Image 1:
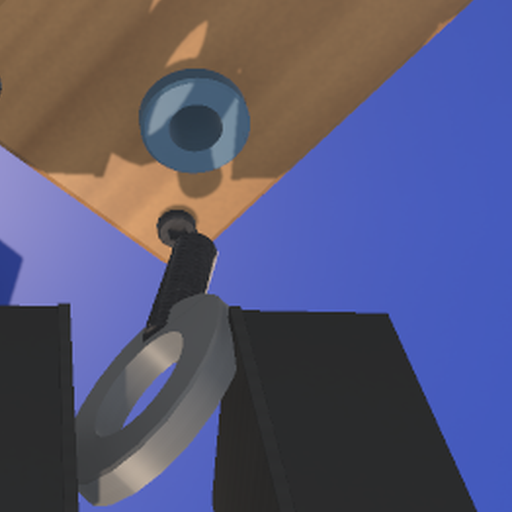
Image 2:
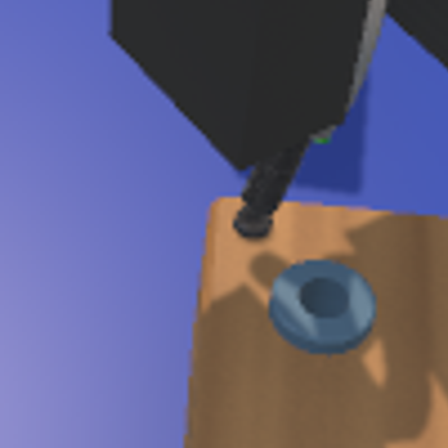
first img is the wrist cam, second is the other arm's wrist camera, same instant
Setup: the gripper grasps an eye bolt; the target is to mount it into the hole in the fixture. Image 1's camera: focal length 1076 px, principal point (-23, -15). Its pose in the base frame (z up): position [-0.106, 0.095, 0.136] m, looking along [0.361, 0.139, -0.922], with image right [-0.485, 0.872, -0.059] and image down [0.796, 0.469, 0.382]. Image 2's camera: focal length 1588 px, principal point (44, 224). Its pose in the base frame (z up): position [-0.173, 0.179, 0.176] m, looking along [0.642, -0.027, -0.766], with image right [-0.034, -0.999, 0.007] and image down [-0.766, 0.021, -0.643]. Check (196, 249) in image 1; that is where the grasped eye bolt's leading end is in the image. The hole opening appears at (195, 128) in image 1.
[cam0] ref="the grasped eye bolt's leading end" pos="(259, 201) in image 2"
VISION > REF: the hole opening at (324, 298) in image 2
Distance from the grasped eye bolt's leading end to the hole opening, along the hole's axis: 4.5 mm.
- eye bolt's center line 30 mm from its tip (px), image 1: (135, 438)
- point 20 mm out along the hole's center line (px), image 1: (222, 233)
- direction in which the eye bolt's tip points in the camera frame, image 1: [0.36, -0.35, 0.87]
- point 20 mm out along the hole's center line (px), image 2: (350, 185)
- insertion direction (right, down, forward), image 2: [-0.01, 0.64, 0.77]
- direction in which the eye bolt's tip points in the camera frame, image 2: [-0.27, 0.73, 0.63]
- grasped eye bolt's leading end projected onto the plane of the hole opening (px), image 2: (255, 225)
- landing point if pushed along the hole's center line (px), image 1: (191, 226)
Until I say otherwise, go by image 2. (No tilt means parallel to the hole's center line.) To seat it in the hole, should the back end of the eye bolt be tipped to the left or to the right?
left
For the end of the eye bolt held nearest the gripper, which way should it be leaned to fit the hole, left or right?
left
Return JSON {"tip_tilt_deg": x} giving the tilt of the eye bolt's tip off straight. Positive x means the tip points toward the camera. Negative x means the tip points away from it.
{"tip_tilt_deg": 12.3}
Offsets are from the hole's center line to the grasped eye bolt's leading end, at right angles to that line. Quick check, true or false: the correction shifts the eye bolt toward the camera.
True
